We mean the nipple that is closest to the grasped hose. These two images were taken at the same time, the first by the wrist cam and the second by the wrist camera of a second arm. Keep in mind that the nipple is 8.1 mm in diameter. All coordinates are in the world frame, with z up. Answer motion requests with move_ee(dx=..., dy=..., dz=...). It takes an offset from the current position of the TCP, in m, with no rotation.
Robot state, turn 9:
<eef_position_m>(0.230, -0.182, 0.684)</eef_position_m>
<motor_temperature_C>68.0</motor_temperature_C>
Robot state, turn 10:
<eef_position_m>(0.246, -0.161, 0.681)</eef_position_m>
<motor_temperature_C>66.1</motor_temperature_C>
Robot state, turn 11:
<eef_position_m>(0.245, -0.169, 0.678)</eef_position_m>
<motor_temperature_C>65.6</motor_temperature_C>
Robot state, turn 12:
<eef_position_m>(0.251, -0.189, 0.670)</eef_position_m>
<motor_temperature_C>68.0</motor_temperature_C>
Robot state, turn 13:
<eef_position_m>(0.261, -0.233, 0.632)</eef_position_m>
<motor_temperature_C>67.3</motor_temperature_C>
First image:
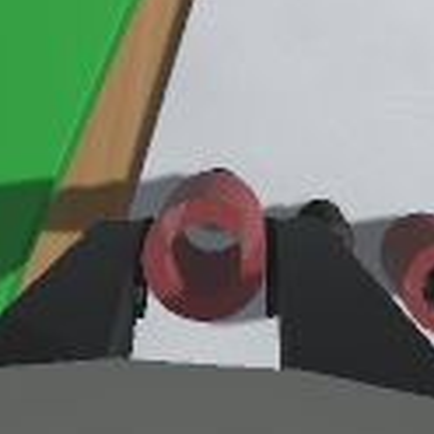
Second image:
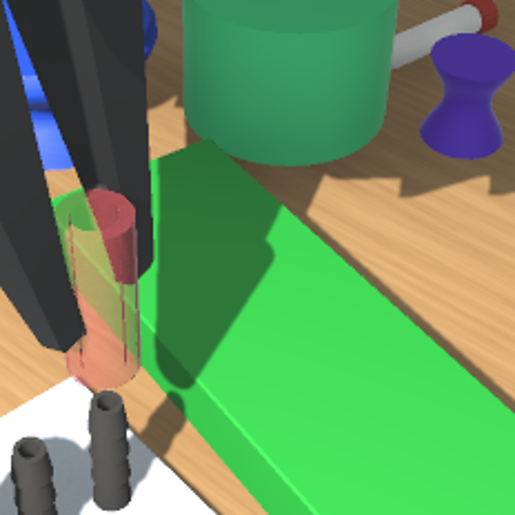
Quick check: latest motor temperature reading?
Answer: 67.3 C
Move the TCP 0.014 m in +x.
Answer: move_ee(dx=0.014, dy=0.000, dz=0.000)
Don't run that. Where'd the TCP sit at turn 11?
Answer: (0.245, -0.169, 0.678)
